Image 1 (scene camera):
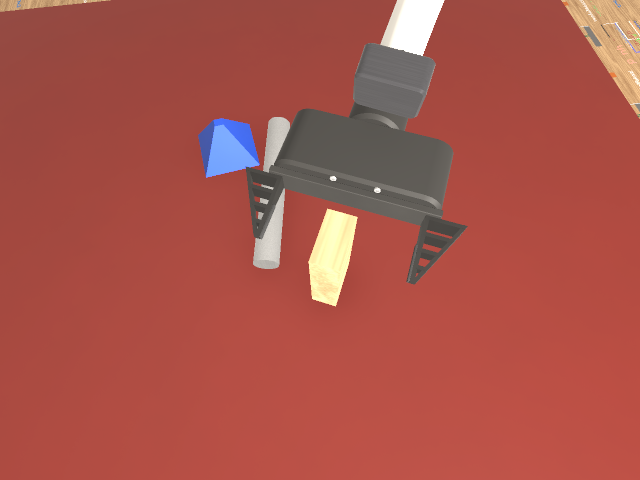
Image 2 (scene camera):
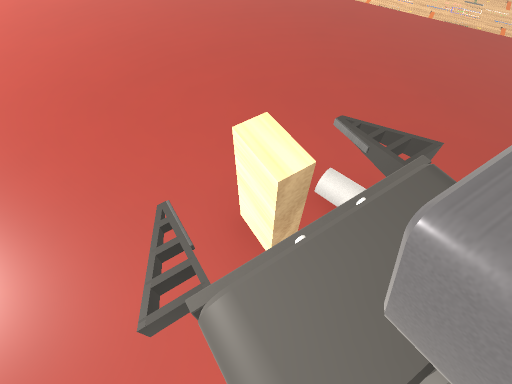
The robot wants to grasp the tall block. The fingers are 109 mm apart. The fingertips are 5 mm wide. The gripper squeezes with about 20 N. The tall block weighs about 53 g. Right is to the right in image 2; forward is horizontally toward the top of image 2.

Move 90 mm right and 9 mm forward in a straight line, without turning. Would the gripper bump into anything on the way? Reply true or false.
true
